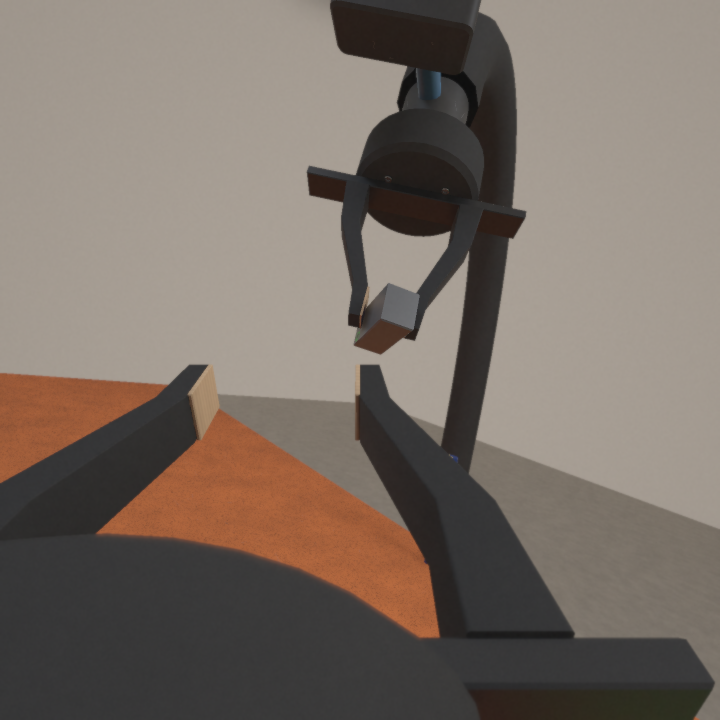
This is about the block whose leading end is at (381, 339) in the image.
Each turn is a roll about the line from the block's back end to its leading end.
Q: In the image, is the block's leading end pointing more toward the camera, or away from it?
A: Toward

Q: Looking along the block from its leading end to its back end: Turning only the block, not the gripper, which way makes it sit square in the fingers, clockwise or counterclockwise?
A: Counterclockwise

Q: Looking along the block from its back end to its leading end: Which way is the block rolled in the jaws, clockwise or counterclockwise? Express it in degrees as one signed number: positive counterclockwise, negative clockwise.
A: 18

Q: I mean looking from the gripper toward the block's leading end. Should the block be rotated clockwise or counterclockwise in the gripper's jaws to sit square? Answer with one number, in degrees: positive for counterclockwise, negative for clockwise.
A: -18
